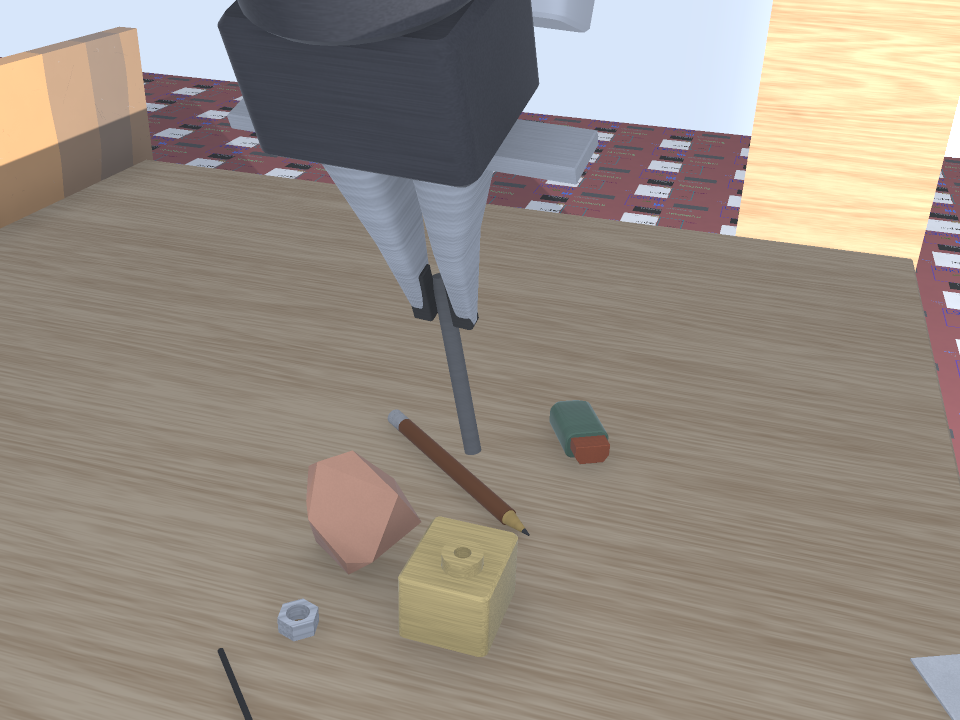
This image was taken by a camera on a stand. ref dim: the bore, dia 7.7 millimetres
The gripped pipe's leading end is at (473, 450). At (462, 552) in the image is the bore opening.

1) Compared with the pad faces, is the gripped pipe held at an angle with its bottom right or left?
Right

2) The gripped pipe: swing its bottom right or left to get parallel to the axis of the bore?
Left

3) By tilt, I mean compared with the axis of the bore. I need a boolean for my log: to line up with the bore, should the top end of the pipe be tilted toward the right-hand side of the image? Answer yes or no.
yes

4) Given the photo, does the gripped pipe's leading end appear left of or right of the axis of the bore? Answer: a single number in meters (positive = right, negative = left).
0.003

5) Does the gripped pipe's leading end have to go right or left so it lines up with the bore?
Left

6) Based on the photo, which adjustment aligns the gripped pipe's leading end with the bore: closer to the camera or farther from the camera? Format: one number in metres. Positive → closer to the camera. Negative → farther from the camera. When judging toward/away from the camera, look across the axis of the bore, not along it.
-0.003

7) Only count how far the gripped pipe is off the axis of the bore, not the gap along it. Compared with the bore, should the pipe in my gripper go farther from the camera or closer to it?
It should go farther from the camera.

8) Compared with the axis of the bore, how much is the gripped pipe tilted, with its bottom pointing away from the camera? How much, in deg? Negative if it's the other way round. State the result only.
-4.5

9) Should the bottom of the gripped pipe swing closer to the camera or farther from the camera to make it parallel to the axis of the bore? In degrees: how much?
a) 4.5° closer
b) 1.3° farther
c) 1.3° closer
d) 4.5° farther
d
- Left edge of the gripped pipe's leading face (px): (464, 452)
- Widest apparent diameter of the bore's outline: 18 px
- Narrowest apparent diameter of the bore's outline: 11 px
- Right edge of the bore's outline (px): (471, 552)
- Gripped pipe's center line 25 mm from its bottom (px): (462, 395)
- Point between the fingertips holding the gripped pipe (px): (446, 317)
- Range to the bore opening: 44.1 cm

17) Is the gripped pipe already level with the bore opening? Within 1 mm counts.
No
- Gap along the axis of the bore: 0.054 m
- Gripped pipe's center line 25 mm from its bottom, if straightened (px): (474, 397)
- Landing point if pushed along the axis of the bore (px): (469, 556)
